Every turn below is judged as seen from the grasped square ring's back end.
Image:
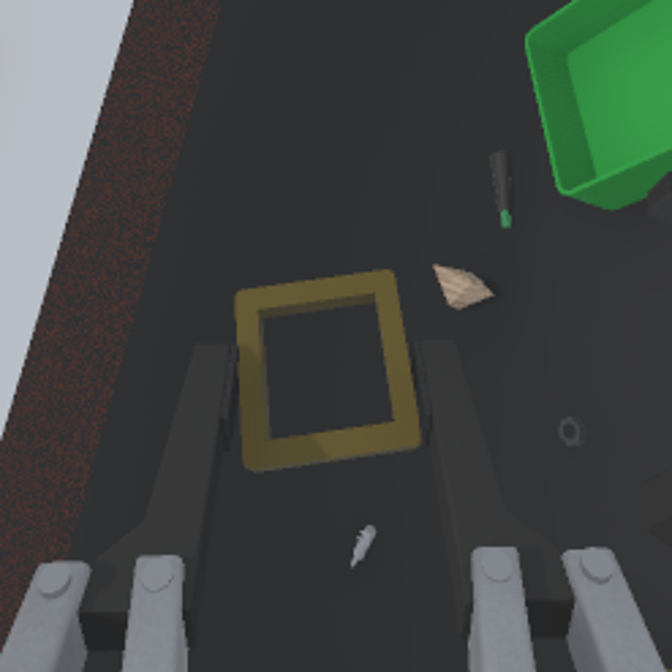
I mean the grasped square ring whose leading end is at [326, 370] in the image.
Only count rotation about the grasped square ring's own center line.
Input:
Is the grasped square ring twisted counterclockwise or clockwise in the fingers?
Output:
counterclockwise
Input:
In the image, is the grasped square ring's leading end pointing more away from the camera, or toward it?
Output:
away
